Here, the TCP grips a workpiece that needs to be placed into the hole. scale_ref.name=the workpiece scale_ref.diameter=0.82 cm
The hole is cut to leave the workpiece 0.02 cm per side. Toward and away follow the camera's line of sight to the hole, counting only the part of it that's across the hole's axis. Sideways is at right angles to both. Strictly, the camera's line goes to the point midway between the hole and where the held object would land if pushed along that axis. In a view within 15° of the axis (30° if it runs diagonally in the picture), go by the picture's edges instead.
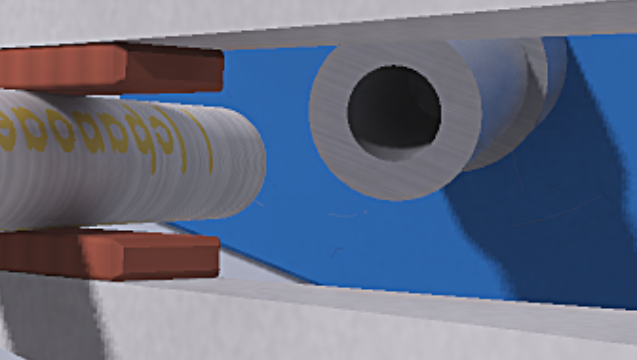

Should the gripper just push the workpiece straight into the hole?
Not yet. Tilt the workpiece's rear end 11° down in the image, pivoting on its tip. Shift the workpiece 4 mm down in the image and 6 mm toward the camera. Then slide it straight in.
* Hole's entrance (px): [393, 113]
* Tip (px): [215, 163]
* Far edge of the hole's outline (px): [353, 136]
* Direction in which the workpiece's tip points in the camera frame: [0.41, -0.11, 0.91]
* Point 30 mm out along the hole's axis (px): [304, 170]
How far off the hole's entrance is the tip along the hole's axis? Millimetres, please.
Can't tell exactly when looking along the axis: probably 28 to 45 mm. A side view would settle it.
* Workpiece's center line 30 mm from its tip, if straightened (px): [54, 248]
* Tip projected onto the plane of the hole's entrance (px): [321, 107]
